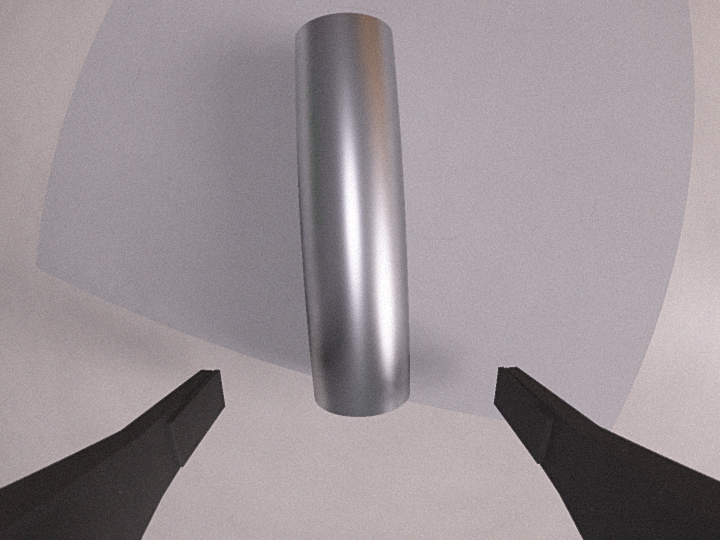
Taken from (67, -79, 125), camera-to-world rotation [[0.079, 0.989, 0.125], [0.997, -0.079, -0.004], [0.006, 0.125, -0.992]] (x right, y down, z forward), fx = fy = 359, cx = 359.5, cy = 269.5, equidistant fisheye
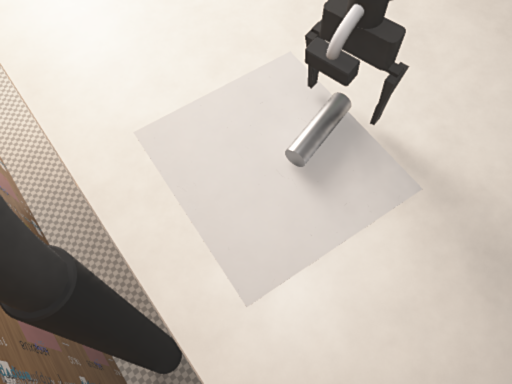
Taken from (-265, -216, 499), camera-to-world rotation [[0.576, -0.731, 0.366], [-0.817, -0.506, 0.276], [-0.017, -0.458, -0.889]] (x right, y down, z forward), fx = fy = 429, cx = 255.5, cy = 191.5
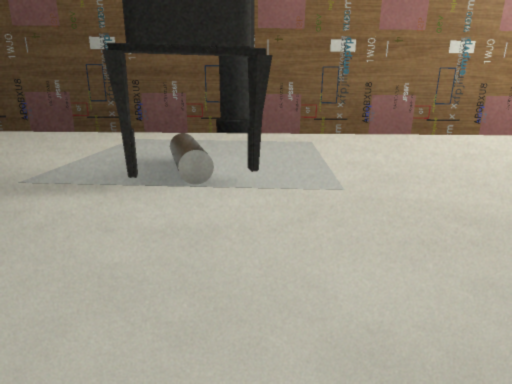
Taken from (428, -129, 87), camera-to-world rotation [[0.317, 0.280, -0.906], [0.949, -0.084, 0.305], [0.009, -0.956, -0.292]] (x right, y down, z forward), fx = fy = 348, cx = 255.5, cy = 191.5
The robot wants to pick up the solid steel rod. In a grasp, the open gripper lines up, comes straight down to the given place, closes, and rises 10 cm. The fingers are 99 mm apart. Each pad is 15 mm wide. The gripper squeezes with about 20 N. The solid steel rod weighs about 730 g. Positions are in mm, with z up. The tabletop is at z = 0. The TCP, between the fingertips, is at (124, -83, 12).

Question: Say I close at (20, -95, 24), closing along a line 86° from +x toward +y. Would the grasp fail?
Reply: Yes.
